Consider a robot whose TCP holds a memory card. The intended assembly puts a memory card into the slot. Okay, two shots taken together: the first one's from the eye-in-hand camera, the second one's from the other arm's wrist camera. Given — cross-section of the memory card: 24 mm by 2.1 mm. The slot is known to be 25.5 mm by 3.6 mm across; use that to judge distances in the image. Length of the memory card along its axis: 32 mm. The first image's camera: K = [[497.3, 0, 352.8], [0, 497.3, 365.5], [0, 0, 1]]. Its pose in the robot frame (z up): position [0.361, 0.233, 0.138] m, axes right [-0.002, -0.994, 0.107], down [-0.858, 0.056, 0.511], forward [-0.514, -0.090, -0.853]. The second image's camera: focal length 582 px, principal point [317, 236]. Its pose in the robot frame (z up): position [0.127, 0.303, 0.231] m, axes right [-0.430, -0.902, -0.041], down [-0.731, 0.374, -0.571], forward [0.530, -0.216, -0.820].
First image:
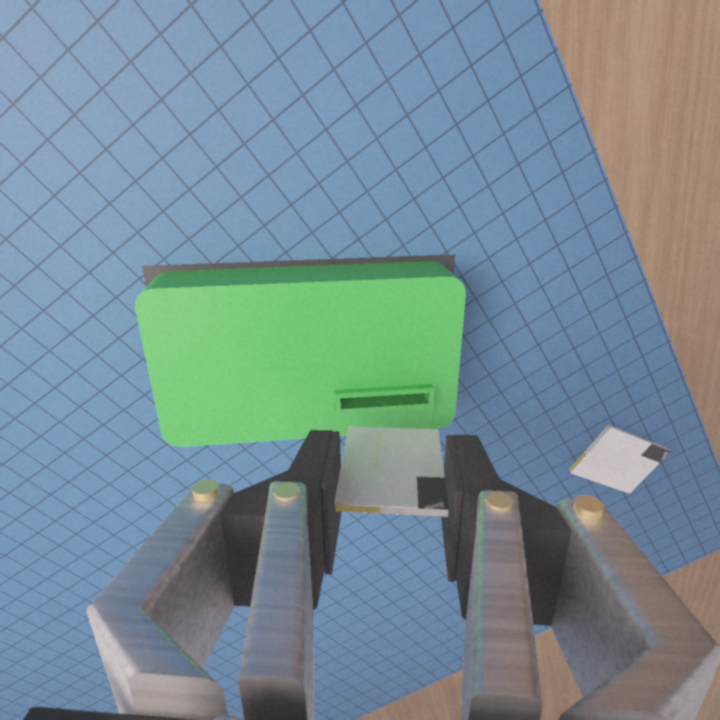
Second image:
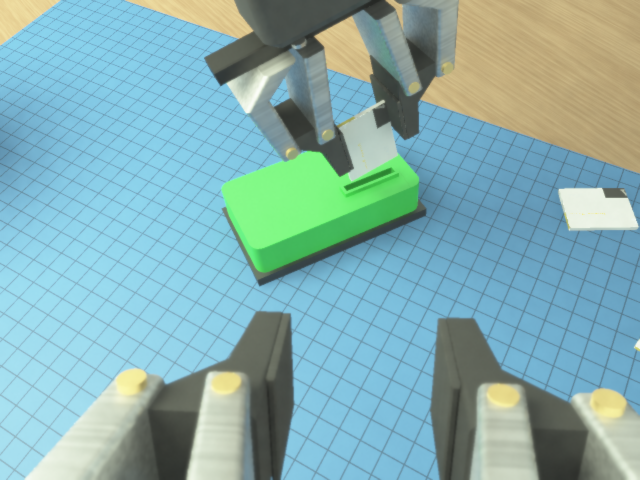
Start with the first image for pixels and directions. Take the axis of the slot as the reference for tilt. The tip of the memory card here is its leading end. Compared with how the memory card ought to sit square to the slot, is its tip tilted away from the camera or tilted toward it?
Away from the camera

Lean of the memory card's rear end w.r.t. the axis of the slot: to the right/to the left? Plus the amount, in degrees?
Left, 10°

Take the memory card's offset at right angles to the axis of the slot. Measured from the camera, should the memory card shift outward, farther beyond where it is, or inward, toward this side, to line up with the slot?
Inward

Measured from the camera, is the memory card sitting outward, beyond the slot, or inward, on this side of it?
Outward
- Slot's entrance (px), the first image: [385, 401]
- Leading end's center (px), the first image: [392, 430]
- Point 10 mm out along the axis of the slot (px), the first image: [391, 419]
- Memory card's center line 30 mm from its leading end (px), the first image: [391, 504]
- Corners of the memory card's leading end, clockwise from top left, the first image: [348, 426], [438, 429], [437, 435], [348, 432]
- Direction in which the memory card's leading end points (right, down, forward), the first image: [0.08, -0.40, 0.91]
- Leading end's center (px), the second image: [373, 167]
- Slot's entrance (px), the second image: [369, 178]
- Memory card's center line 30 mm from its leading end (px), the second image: [360, 118]
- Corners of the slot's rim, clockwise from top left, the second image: [343, 186], [391, 167], [395, 171], [346, 191]
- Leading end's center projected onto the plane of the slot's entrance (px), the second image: [374, 183]
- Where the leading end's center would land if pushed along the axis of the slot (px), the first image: [386, 411]

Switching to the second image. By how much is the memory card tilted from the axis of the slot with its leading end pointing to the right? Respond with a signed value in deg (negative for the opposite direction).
+10

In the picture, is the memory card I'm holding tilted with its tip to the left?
No
